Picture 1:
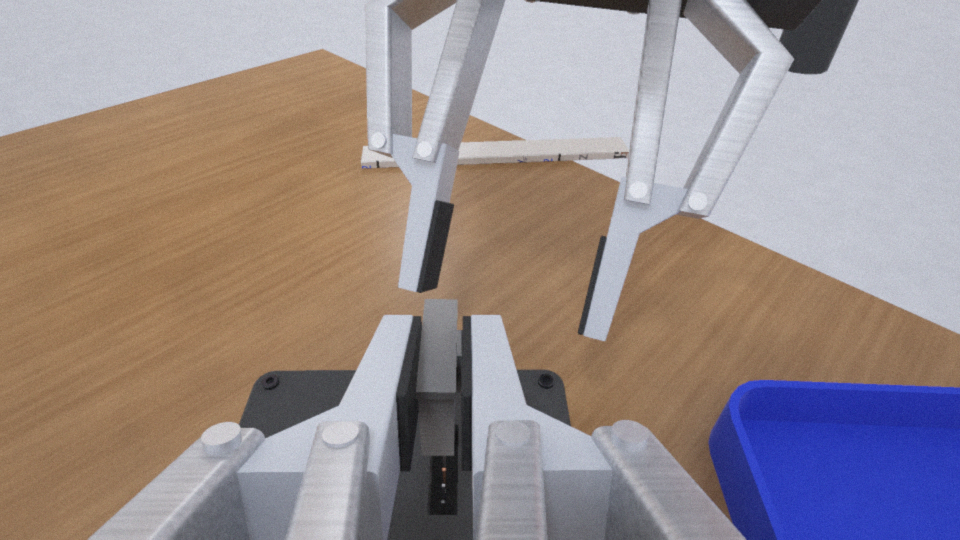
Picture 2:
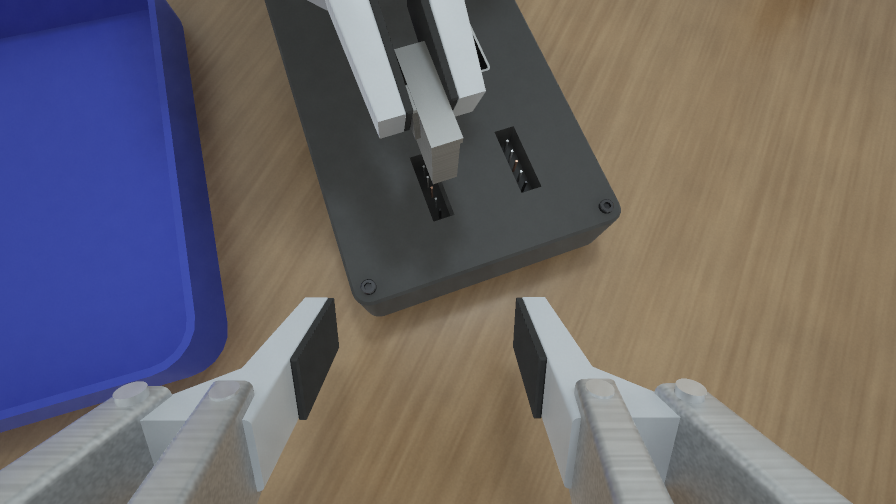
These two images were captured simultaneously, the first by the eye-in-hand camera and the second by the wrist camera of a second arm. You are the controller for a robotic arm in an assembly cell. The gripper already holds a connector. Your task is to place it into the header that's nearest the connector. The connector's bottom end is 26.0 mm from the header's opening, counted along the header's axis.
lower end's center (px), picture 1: [440, 408]
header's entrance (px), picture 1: [443, 466]
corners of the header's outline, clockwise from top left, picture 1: [432, 424], [458, 424], [457, 514], [426, 515]
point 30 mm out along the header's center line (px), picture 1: [439, 398]
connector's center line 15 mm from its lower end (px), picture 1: [439, 362]
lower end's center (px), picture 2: [430, 141]
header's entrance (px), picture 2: [431, 185]
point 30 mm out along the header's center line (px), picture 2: [429, 133]
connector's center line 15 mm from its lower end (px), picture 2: [428, 109]
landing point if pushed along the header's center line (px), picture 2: [431, 185]
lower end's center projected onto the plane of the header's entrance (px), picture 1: [443, 466]

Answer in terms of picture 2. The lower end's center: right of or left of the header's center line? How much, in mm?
0 mm

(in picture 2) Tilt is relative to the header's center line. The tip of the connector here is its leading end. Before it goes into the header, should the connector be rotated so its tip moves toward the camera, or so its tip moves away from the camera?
It should be rotated so its tip moves toward the camera.

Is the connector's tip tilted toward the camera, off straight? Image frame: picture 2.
No.
